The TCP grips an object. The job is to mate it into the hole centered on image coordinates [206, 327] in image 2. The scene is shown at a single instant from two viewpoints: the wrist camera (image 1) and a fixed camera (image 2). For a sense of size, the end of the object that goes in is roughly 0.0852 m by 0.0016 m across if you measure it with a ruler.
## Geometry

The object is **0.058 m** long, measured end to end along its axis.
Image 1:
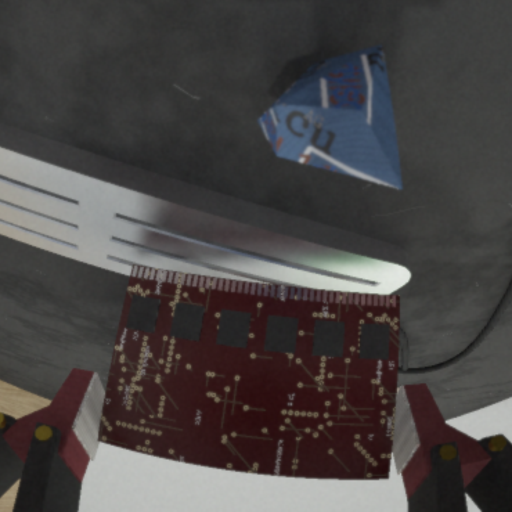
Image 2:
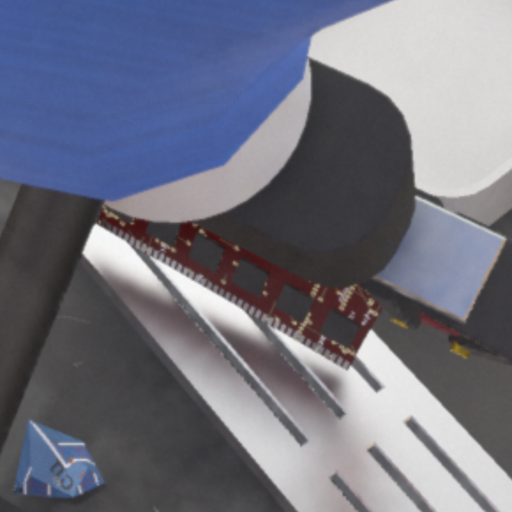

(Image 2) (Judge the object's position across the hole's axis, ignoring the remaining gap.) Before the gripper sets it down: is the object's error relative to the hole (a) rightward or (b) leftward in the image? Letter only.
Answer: a
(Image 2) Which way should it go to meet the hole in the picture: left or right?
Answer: Left
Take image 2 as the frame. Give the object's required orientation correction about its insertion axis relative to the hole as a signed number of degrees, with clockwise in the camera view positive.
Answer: 22.4°
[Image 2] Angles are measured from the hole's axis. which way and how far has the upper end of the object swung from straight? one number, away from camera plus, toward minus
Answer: +7.5°
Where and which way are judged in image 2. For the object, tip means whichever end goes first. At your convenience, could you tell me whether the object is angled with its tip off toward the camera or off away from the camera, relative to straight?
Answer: Toward
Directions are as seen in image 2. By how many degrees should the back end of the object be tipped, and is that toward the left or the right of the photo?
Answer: 6.2°, toward the left.
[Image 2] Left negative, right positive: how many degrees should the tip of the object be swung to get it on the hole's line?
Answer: 6.2°
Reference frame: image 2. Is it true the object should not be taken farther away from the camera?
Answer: Yes
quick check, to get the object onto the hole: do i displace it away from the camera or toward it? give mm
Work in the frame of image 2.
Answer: toward the camera, 9 mm
